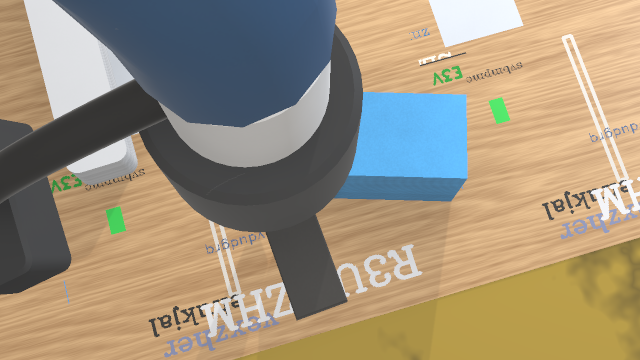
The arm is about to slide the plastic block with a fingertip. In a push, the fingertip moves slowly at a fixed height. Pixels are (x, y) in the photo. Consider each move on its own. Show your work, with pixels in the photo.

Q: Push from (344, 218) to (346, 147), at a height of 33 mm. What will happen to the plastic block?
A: Center of mass: (386, 148)
Looking along the push, its line passes 19 mm left of the center of mass.
Pushing on the left turns it clockwise.
Answer: It slides, and turns clockwise by about 30° (seen from above).

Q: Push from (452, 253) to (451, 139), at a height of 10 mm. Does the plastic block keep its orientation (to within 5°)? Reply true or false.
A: Center of mass: (386, 148)
Looking along the push, its line passes 32 mm right of the center of mass.
Pushing on the right turns it counterclockwise.
Answer: false

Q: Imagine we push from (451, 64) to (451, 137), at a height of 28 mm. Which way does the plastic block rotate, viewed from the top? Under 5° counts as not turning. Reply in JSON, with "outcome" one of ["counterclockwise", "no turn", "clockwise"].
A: Center of mass: (386, 148)
Looking along the push, its line passes 29 mm left of the center of mass.
Pushing on the left turns it clockwise.
Answer: {"outcome": "clockwise"}
